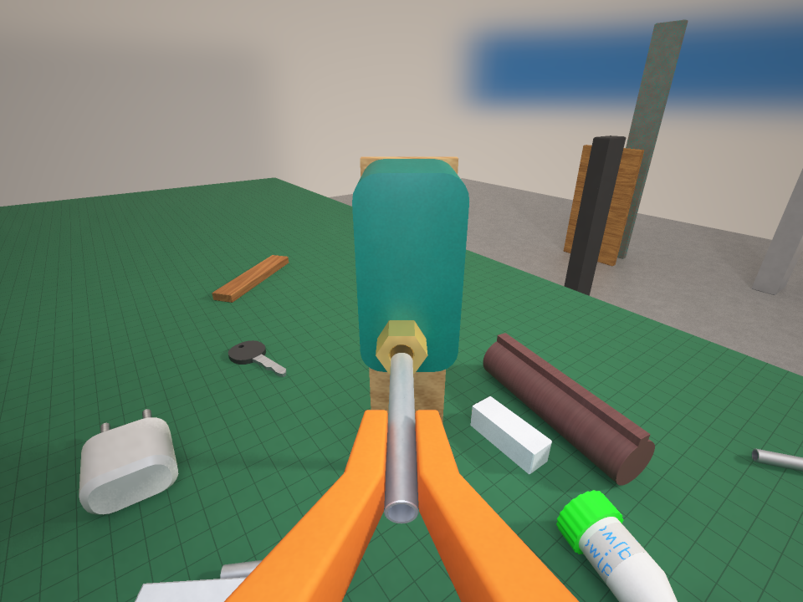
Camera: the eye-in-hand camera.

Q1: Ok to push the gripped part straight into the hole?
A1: Yes. It's lined up and straight, so push it straight in.
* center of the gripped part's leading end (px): [401, 361]
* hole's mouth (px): [401, 355]
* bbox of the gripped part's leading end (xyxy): [390, 352, 412, 370]
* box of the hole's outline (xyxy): [390, 345, 413, 364]
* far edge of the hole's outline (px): [401, 365]
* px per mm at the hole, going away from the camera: 2.7
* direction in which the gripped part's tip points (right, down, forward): [0.00, -0.45, 0.89]
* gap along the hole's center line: 3.6 mm
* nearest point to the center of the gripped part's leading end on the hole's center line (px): [401, 362]
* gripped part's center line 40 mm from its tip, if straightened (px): [401, 471]
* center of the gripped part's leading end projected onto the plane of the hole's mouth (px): [401, 355]
